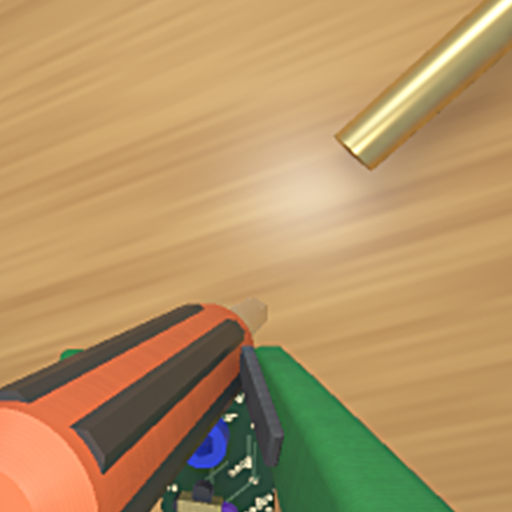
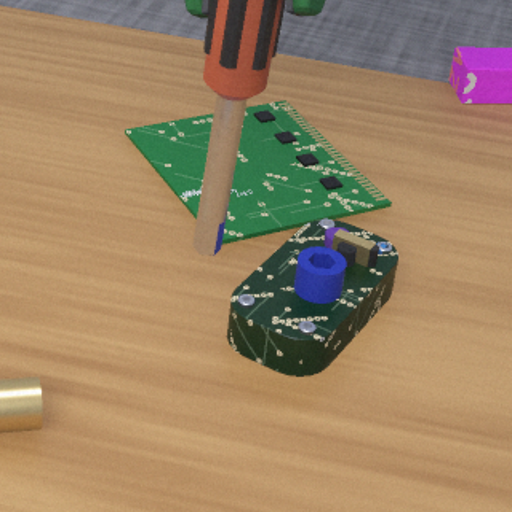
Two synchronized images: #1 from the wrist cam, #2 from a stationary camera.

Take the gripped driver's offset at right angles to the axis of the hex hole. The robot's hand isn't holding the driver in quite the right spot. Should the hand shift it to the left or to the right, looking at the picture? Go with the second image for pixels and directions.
It should shift it to the right.
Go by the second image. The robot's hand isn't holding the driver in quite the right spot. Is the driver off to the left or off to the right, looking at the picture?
It's off to the left.
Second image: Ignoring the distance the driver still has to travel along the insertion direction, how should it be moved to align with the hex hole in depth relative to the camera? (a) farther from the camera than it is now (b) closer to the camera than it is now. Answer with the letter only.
a
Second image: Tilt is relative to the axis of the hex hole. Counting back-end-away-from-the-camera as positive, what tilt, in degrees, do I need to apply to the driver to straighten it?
4 degrees
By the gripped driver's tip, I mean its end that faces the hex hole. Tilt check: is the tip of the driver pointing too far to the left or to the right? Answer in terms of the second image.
left
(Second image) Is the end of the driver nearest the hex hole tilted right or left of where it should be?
left
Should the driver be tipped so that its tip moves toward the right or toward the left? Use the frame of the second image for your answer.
Its tip should move toward the right.
